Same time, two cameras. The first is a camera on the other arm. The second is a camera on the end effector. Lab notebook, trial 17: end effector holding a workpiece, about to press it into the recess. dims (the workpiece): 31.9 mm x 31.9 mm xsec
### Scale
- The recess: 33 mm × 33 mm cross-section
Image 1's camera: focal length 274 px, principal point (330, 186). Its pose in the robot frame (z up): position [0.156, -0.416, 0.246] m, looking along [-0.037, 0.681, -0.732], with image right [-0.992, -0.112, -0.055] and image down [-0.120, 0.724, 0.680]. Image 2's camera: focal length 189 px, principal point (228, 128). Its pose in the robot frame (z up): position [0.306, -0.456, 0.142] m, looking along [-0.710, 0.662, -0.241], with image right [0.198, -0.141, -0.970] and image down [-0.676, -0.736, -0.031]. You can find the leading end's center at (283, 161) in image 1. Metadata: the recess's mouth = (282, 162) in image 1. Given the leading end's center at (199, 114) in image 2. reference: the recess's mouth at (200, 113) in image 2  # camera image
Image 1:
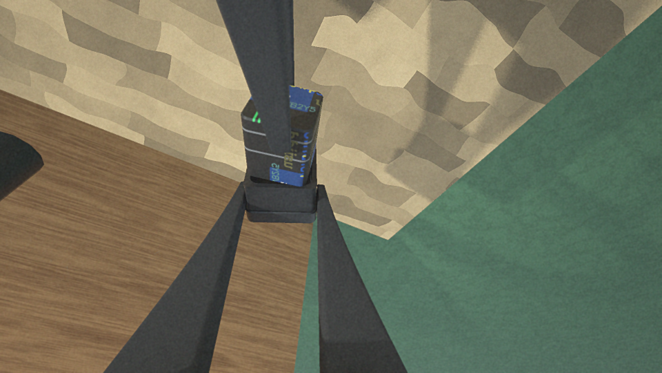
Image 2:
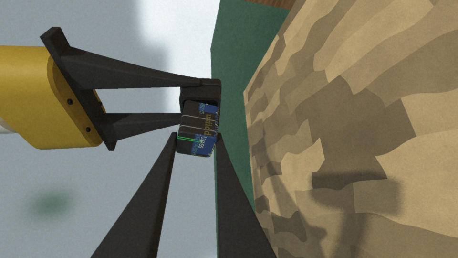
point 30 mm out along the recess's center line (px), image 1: (281, 117)
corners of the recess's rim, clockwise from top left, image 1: (256, 142), (311, 145), (312, 185), (248, 182)
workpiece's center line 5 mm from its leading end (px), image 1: (283, 154)
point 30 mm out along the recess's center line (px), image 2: (199, 136)
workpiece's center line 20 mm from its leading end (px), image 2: (197, 130)
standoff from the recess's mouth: 0.16 cm
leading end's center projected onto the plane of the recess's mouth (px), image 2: (199, 113)
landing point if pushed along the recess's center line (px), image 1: (283, 163)
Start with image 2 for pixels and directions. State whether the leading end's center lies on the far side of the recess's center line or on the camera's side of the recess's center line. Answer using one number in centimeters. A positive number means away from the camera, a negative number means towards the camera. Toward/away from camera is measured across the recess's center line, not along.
0.02
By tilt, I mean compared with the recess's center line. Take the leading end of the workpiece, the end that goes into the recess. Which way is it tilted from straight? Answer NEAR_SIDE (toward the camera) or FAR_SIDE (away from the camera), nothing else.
NEAR_SIDE
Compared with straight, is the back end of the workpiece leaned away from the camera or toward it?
Away from the camera
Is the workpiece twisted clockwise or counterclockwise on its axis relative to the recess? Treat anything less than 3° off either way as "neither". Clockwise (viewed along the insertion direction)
clockwise
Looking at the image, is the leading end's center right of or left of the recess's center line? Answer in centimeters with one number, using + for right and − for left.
-0.05
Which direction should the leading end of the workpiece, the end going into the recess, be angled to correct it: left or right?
left
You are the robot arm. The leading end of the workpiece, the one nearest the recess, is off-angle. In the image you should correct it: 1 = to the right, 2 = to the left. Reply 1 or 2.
2
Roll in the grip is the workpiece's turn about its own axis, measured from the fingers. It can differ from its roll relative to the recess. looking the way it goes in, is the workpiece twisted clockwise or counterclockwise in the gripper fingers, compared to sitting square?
clockwise
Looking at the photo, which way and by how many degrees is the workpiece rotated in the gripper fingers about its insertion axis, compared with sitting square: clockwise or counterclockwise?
clockwise, 11°
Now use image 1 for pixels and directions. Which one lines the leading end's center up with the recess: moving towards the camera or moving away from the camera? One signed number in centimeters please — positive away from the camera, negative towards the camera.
0.05
